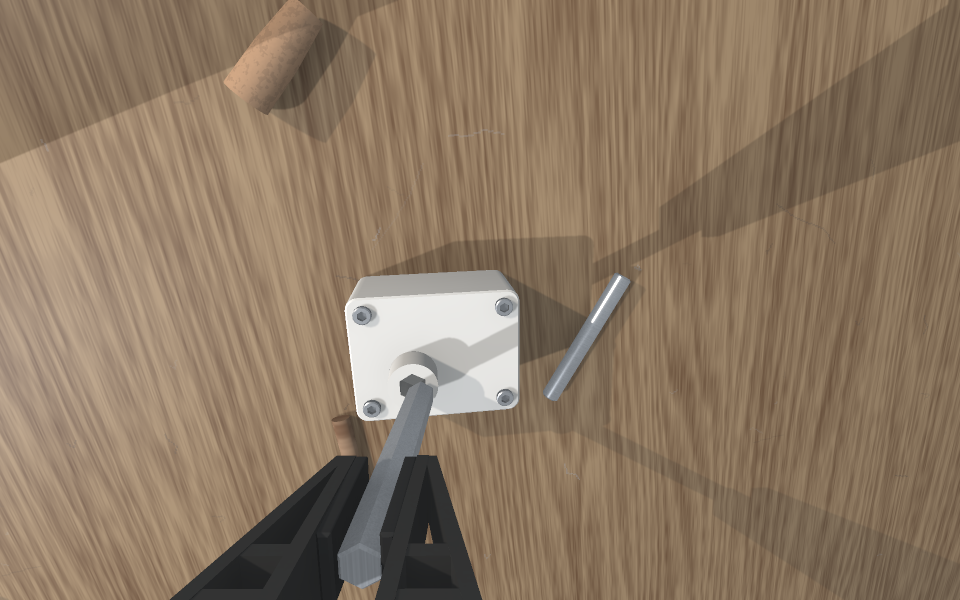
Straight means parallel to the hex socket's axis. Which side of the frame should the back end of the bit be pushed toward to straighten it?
Right
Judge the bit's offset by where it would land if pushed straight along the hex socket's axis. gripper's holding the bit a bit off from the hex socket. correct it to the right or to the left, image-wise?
to the left
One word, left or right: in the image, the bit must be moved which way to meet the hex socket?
left
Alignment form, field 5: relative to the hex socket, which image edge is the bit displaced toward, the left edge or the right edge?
Right edge
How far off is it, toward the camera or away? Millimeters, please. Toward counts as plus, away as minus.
-1.4 mm
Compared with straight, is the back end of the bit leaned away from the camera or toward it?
Toward the camera
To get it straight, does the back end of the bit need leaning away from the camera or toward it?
Away from the camera
